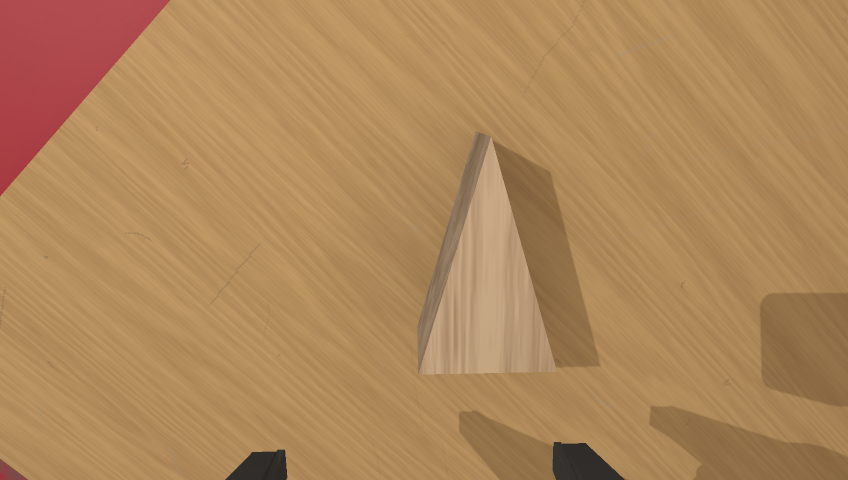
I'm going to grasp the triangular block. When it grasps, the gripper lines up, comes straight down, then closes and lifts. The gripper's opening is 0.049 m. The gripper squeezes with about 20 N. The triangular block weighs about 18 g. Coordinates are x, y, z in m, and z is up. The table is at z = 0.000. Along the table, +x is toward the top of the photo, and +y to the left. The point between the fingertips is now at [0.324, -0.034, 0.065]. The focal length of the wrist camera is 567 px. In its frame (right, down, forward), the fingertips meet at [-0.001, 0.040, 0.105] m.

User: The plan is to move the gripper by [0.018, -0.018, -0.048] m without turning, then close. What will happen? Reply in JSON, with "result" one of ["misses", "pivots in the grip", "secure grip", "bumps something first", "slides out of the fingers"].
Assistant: {"result": "secure grip"}

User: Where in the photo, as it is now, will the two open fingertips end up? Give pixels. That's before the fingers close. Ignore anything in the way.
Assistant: [391, 286] and [579, 282]
